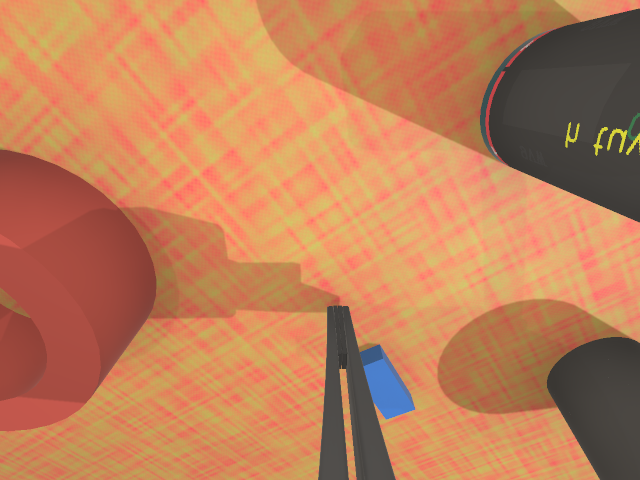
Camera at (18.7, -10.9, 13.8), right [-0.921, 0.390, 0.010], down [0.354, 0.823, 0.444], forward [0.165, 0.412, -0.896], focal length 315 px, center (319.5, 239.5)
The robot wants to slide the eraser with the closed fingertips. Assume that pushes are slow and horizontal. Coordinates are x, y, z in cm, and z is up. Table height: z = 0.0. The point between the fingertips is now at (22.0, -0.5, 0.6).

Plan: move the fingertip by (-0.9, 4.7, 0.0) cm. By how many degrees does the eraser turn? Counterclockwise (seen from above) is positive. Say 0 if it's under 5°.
-13

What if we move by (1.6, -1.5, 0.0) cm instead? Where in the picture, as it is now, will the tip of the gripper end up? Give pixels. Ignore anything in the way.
(298, 300)

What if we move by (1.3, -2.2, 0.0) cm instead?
(298, 289)

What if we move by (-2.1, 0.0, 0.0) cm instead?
(375, 299)

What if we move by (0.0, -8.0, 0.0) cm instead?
(268, 176)
